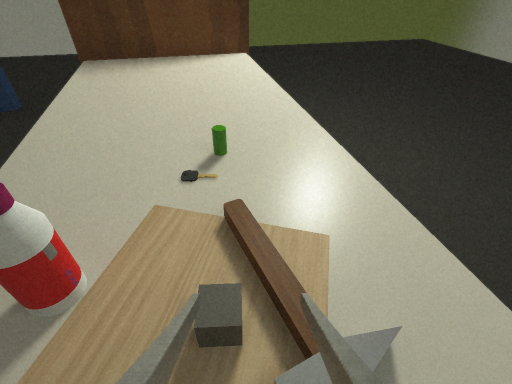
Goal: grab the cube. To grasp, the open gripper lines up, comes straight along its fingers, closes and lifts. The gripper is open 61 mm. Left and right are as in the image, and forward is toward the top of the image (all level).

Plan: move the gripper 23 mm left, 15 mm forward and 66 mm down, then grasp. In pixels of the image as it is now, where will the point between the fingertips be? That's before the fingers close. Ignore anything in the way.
(221, 324)

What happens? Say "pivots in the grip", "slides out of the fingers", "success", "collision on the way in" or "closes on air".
success

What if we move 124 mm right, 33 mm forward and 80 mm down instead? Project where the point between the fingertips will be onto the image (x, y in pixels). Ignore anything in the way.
(389, 311)

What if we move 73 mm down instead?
(250, 347)

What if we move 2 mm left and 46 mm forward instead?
(249, 240)

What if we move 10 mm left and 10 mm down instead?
(235, 307)

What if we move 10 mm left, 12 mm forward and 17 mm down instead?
(236, 294)

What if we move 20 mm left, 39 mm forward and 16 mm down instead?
(224, 262)

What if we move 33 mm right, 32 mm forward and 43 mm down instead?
(292, 290)

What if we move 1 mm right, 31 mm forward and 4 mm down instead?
(252, 260)
